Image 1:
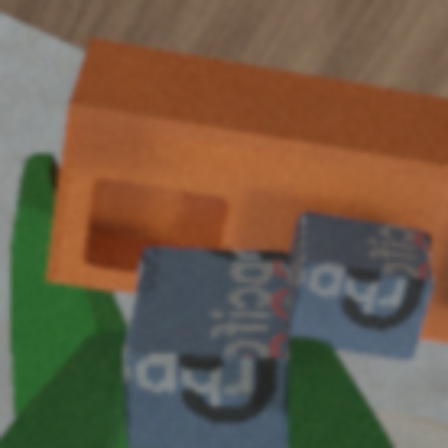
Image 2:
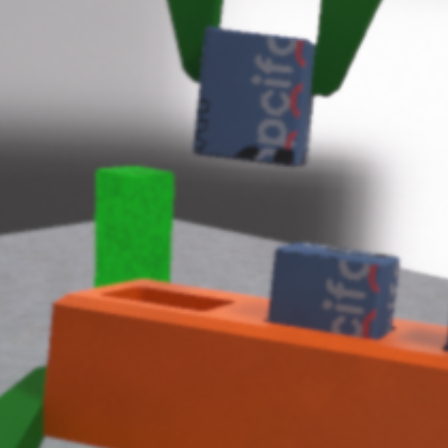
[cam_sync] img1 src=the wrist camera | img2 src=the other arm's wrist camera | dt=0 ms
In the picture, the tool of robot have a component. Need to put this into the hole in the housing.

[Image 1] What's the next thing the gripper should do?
Roll the component 9° clockwise, as seen from its tail end. Shift the component 8.9 mm to the left and 8.3 mm away from the viewer. Then slide it straight in.

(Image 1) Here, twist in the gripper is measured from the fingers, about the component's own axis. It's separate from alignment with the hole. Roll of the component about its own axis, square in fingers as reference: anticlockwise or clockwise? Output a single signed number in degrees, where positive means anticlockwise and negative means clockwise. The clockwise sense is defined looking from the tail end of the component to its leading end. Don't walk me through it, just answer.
0
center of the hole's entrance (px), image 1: [155, 232]
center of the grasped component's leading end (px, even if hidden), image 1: [216, 292]
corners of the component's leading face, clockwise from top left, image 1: [146, 248], [286, 251], [283, 335], [148, 331]
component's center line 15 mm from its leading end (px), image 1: [209, 371]
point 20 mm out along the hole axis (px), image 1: [139, 316]
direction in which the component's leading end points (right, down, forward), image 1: [0.02, -0.49, 0.87]
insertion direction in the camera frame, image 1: [0.03, -0.47, 0.88]
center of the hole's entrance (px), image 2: [169, 298]
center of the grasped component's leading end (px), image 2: [251, 160]
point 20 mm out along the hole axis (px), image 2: [181, 179]
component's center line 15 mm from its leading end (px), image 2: [261, 73]
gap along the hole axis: 24.4 mm
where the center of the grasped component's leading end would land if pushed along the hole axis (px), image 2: [236, 300]
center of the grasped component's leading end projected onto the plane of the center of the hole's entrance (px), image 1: [226, 190]
